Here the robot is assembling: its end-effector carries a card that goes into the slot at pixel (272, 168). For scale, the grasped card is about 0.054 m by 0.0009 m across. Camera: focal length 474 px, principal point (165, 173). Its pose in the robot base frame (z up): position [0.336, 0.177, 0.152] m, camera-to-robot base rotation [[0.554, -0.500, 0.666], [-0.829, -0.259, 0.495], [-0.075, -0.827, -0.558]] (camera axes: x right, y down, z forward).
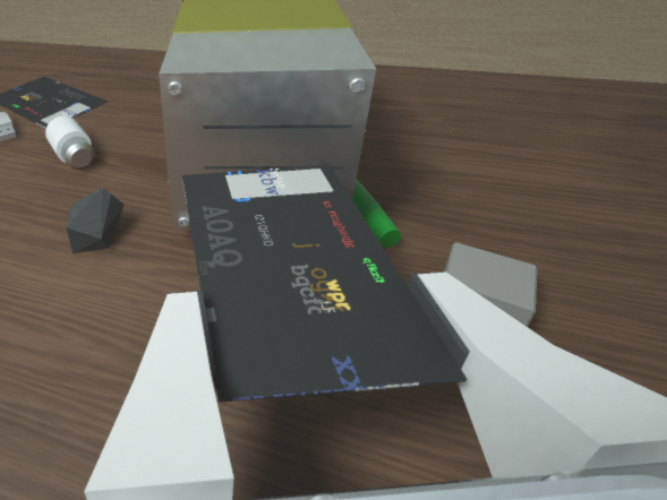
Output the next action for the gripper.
Tilt the card's tail end 11 deg to the left, pivoting on its tip. Shift the card 6 mm to the right and 9 mm further from the camera. Then guide it straight in.
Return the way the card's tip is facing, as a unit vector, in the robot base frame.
[0.80, 0.61, 0.00]
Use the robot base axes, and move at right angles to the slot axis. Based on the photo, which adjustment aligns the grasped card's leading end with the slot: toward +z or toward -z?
-z
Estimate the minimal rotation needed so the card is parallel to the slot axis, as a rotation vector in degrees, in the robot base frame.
[0, 0, -11]
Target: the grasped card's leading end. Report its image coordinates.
(255, 170)
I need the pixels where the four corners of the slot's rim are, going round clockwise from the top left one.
(206, 166), (342, 167), (341, 170), (206, 169)
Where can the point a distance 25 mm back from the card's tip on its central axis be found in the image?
(272, 213)
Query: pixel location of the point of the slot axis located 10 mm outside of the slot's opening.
(274, 182)
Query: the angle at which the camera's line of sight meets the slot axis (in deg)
34
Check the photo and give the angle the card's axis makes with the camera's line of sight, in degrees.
36
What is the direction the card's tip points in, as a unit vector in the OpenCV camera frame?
[-0.06, -0.56, 0.83]
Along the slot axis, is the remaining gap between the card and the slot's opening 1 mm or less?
No
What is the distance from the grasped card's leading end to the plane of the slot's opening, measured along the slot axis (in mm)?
15
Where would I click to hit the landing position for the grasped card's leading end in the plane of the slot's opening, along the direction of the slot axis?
(254, 149)
